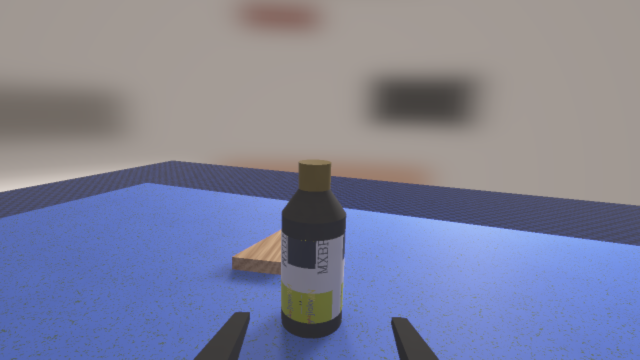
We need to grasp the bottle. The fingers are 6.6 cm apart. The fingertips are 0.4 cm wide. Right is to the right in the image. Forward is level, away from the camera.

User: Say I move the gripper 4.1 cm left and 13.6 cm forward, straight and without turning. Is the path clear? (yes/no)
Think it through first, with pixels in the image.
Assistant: Path of the gripper's tip: [320, 317] to [272, 219]
Height above the table: 10.0 cm to 10.0 cm
After 12.0 cm, a finger hits the bottle at [318, 227].
Answer: no

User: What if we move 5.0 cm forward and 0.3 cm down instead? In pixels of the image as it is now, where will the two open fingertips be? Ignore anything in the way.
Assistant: [267, 270] and [373, 273]

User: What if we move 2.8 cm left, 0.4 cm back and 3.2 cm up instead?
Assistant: [182, 253] and [333, 258]
